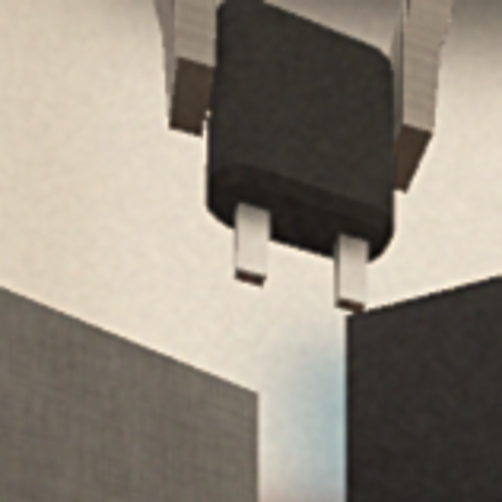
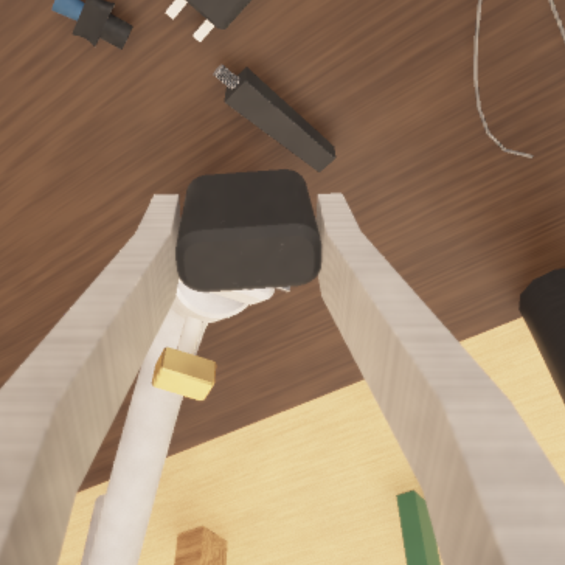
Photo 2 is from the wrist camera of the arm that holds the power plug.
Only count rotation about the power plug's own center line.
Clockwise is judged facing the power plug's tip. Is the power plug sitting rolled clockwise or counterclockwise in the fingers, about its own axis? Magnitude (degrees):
4° clockwise
